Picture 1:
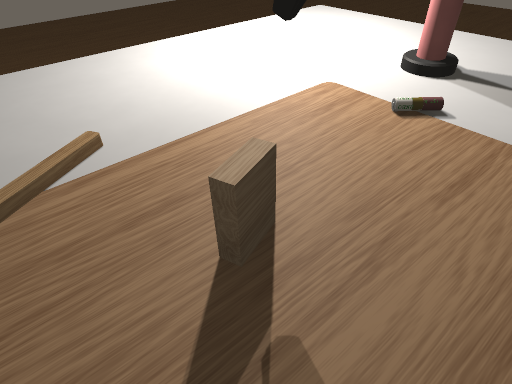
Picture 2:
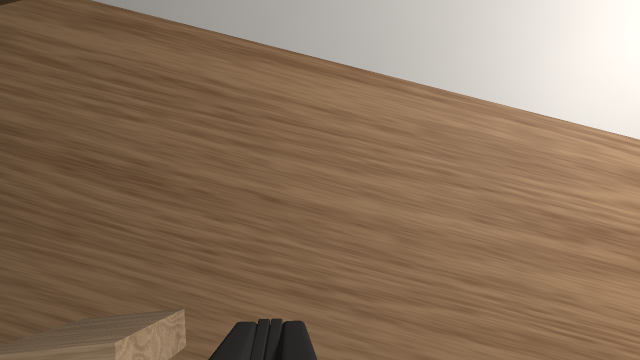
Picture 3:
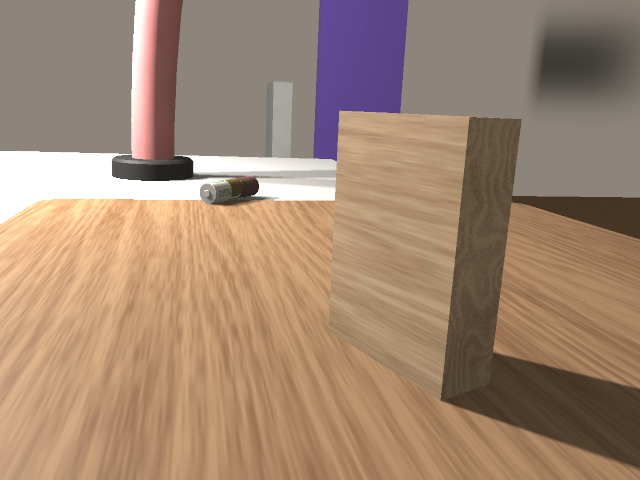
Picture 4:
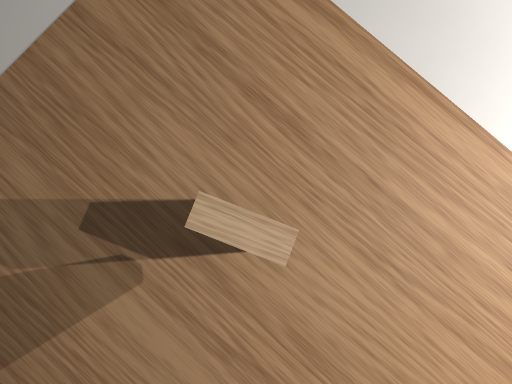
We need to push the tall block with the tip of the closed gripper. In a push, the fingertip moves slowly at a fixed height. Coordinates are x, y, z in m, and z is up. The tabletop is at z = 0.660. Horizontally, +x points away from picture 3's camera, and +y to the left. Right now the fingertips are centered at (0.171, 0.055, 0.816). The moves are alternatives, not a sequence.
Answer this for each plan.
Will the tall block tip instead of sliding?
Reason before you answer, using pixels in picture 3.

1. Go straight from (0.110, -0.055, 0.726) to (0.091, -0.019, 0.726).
Center of mass: (410, 240)
Path: (521, 169) to (427, 170)
The push is 0.066 m up, and the edge of the base is 0.013 m past the center of mass.
Tipping takes table friction over about 0.2, and most tables have more.
Answer: Yes.

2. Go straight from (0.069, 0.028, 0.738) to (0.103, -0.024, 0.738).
Center of mass: (410, 240)
Path: (274, 125) to (440, 129)
The push is 0.078 m up, and the edge of the base is 0.011 m past the center of mass.
Tipping takes table friction over about 0.1, and most tables have more.
Answer: Yes.

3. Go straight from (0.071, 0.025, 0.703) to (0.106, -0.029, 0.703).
Center of mass: (410, 240)
Path: (282, 251) to (443, 232)
The push is 0.043 m up, and the edge of the base is 0.011 m past the center of mass.
Tipping takes table friction over about 0.3, and most tables have more.
Answer: Yes.
